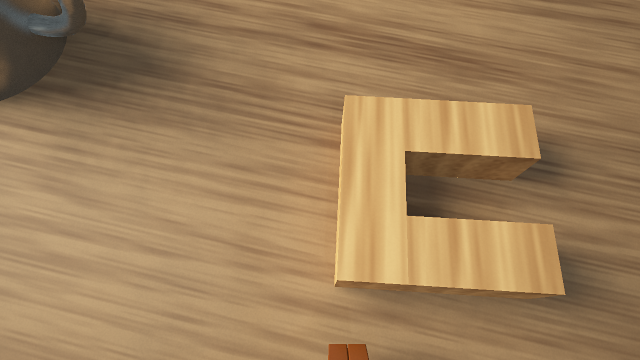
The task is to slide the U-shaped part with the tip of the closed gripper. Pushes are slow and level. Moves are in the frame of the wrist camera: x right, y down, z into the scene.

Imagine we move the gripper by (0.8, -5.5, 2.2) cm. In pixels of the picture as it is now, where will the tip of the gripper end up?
(360, 201)

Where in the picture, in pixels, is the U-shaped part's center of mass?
(424, 194)

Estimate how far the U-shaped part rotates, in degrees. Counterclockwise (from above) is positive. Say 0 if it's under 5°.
-21
